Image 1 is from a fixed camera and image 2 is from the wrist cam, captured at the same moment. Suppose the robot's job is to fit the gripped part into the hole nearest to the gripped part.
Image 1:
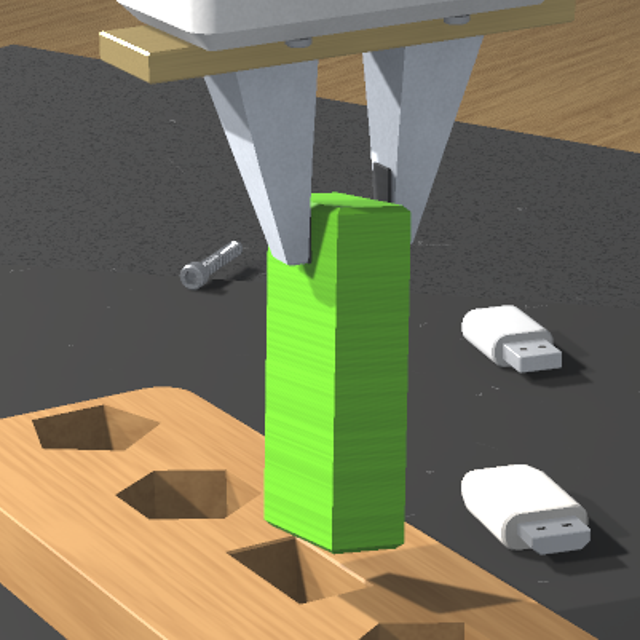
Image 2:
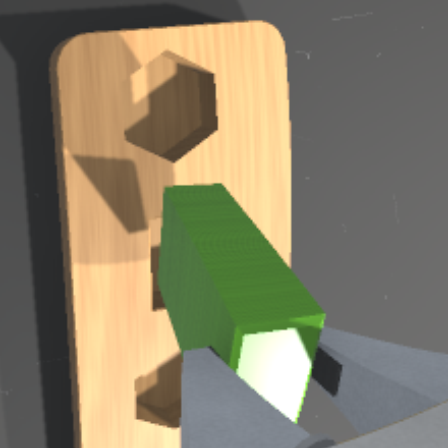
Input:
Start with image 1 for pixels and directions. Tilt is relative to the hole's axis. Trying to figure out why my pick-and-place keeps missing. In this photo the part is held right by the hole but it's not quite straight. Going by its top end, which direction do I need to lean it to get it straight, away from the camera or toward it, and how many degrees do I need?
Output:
Toward the camera, 10°
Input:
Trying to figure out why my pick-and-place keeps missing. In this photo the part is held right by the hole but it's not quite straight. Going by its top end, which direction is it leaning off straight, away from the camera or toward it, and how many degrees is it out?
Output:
Away from the camera, 10°
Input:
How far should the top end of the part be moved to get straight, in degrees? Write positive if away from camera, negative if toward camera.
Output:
-10°
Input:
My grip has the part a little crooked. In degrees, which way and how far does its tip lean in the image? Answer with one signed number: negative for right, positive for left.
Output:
2°
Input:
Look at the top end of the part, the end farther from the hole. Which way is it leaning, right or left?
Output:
Right
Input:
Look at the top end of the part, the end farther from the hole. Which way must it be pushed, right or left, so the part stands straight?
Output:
Left
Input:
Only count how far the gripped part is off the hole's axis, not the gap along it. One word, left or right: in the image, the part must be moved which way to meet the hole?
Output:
left
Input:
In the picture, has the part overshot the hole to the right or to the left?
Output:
It has overshot to the right.
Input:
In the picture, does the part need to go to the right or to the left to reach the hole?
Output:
It needs to go to the left.
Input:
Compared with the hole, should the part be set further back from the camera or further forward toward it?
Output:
Further back
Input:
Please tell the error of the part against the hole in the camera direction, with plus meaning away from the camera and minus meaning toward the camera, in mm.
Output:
-11 mm
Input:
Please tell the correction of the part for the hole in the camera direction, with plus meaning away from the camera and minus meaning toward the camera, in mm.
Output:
+11 mm
